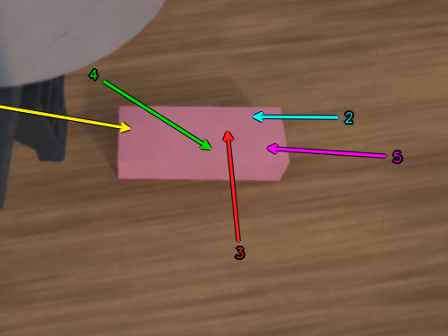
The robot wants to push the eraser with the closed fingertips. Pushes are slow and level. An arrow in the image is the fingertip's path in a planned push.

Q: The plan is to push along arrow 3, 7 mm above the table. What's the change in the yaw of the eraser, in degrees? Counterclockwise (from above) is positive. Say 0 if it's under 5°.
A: 42
